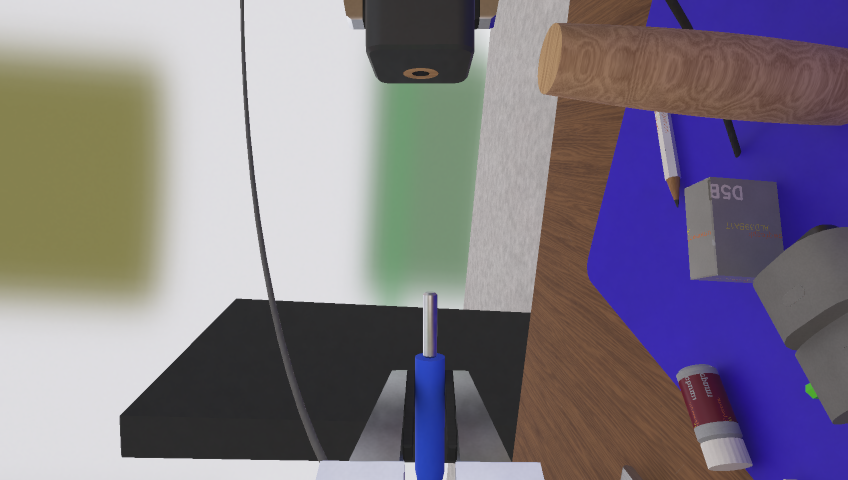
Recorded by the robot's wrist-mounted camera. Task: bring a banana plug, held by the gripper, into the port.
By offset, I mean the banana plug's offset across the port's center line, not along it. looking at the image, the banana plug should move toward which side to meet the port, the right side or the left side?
the left side
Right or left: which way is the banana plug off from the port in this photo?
It's off to the right.
